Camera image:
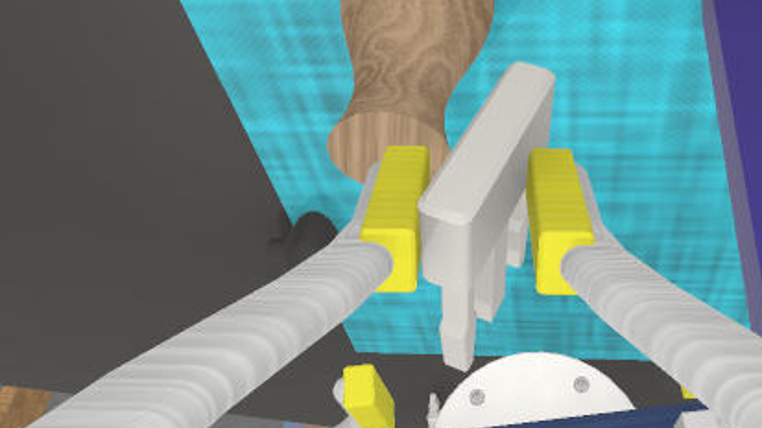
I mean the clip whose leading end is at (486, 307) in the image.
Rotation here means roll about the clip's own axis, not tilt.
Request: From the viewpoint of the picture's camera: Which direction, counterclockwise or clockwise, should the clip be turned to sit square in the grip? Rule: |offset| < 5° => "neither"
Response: counterclockwise
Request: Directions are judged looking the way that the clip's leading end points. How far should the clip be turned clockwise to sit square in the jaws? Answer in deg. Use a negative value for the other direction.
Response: -23.0
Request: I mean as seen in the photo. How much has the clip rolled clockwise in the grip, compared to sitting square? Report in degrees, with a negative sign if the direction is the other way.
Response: 23.0
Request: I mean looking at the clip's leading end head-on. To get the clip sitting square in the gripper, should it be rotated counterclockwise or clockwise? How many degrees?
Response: clockwise, 23.0°
